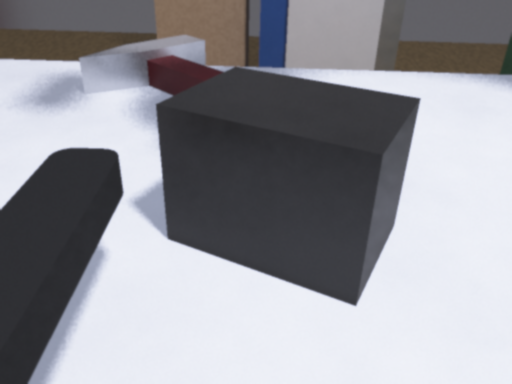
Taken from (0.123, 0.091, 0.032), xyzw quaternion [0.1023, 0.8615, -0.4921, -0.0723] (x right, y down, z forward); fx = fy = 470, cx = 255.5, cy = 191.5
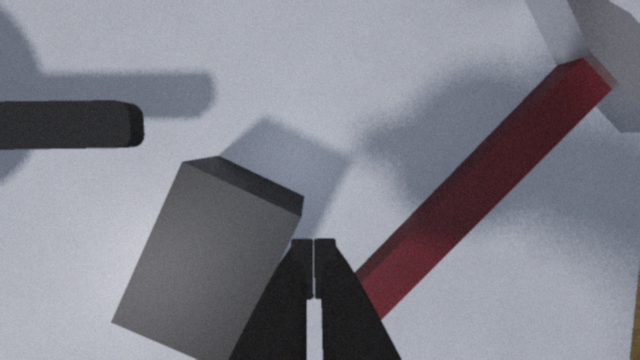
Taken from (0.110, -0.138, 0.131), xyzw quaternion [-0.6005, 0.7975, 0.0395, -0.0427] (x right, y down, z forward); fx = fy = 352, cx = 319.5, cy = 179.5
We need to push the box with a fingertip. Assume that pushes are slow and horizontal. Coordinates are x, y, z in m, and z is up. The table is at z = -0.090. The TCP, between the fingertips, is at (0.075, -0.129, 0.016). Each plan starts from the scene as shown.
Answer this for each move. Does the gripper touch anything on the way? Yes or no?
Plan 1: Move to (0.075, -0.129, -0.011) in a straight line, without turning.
No
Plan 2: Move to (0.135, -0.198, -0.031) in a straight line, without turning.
No
